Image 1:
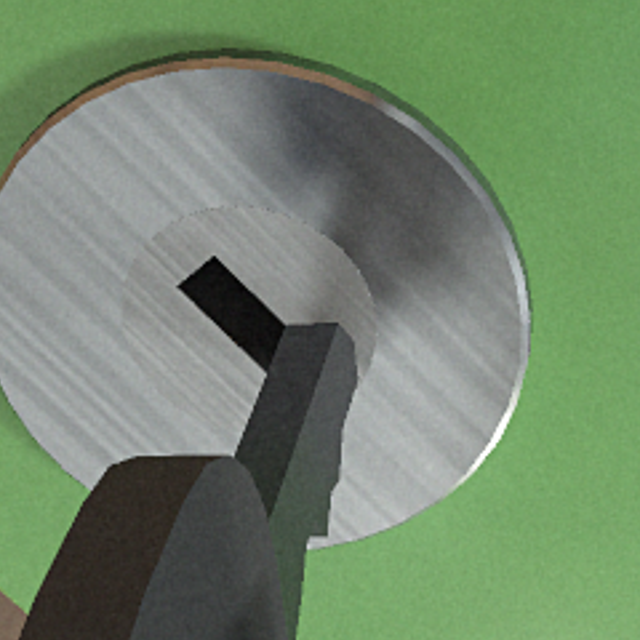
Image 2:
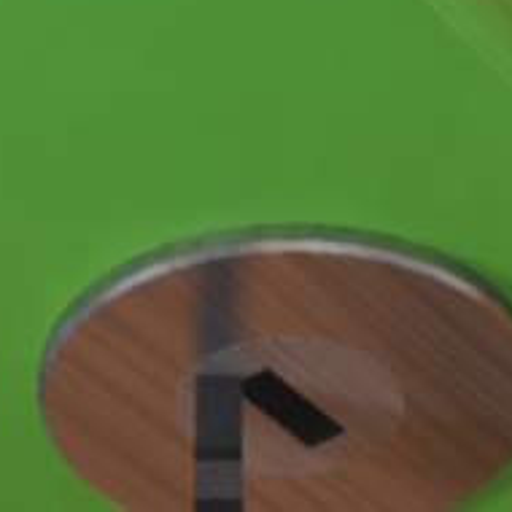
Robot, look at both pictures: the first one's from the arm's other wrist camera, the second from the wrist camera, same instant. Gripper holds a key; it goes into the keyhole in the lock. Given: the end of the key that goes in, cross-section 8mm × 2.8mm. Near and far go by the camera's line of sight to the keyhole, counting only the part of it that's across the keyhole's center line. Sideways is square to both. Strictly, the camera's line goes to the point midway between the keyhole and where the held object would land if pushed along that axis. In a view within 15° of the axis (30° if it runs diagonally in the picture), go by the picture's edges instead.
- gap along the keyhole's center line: 0 mm
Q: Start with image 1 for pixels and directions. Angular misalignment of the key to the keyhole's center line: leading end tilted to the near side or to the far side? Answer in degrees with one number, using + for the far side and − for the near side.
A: 0
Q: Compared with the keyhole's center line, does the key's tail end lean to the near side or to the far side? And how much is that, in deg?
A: 0 degrees
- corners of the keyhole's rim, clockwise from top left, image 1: (176, 286), (214, 254), (320, 358), (282, 388)
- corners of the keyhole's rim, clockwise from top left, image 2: (228, 385), (267, 366), (348, 431), (309, 448)
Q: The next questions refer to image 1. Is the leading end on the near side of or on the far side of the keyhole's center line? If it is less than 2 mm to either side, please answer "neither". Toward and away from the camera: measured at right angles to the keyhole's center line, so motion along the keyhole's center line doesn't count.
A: neither
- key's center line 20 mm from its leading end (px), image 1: (252, 587)
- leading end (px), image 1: (331, 360)
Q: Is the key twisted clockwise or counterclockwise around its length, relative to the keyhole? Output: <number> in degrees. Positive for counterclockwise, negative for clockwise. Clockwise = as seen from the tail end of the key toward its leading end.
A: -38
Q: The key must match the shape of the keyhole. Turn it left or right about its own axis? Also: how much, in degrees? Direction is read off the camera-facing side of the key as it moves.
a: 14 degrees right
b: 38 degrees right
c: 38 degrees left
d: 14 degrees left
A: c
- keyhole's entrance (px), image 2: (289, 408)
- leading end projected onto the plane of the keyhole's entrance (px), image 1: (331, 359)
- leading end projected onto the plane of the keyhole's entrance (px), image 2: (218, 384)
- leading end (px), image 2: (218, 386)
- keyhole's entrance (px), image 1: (248, 322)
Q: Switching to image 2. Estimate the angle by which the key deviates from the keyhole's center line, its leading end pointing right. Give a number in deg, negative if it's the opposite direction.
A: 0
